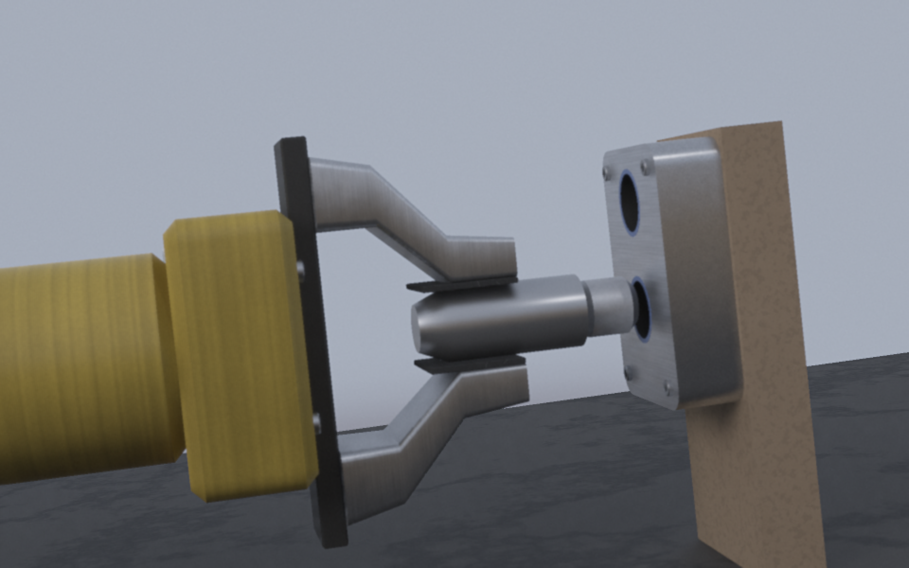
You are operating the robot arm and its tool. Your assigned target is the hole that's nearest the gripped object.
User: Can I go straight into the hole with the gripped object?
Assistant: Not yet. Swing the gripped object's back end 2 degrees further from the camera, pivoting on its tip. Shift the gripped object 1.7 mm toward the bottom of the picture. Then slide it straight in.
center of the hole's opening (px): [640, 309]
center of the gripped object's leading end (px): [631, 303]
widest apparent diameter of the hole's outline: 58 px
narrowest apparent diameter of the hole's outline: 17 px
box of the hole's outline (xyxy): [631, 280, 650, 338]
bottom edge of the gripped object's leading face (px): [634, 323]
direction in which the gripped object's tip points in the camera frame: [0.97, -0.11, 0.19]
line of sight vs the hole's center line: 73 degrees
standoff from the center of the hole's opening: 1.9 mm
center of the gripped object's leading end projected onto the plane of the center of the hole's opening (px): [639, 302]
